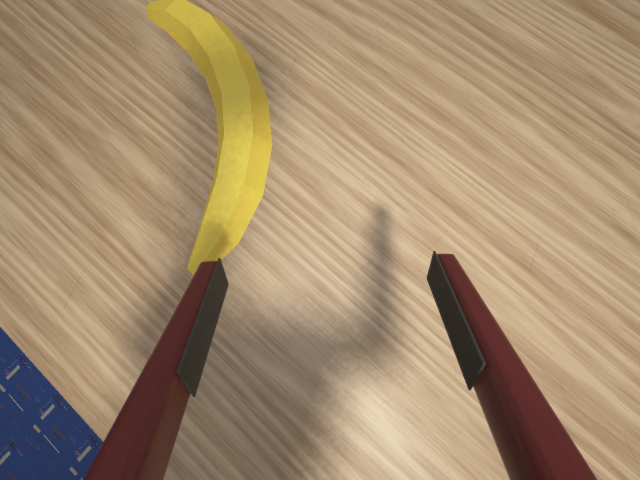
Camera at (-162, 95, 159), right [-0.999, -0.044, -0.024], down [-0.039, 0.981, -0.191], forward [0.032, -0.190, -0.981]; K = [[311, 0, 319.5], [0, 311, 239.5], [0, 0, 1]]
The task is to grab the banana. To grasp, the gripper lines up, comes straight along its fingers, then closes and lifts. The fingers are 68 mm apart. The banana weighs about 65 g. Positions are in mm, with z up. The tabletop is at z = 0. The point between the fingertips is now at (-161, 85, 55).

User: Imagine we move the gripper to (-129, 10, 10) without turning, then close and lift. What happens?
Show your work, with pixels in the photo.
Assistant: Open fingertips: (205, 135) and (335, 130)
Their height above the table: 10 mm
Way in: clear.
The fingers overlap it by 28 mm from their tips.
Width at the pads: 28 mm
Once gripped, the pads press on it about 10° from head-on.
Weight: about 65 g
Center of mass: (223, 110)
The pads can hold that.
Answer: It's held firmly, and lifts cleanly.
